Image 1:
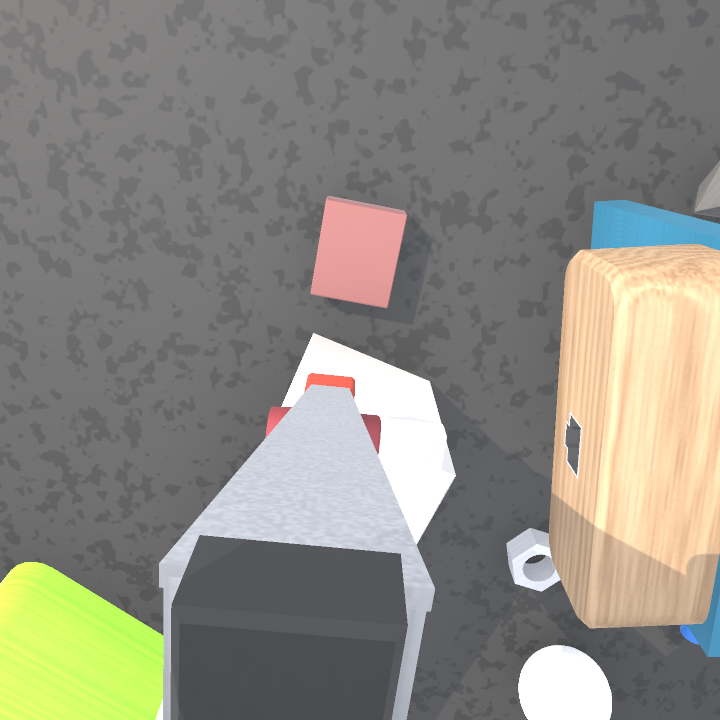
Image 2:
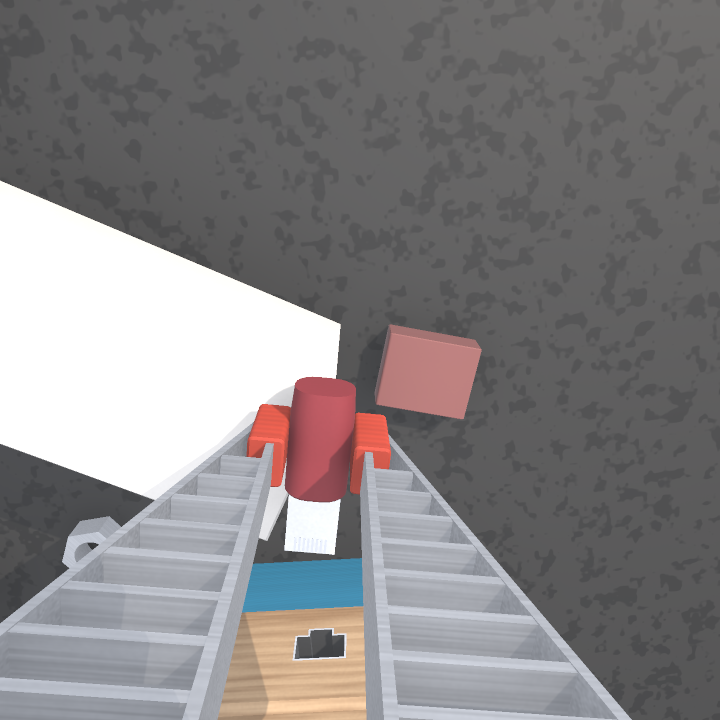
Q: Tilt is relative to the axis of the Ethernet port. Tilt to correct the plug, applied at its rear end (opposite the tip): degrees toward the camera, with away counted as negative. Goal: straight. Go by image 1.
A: -5°
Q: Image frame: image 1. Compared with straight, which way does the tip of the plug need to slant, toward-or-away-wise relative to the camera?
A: Toward the camera
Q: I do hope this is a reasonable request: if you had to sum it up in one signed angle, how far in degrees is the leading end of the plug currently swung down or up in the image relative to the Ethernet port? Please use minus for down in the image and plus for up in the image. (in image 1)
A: -8°
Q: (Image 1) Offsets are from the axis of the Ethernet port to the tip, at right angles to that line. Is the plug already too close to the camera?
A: Yes
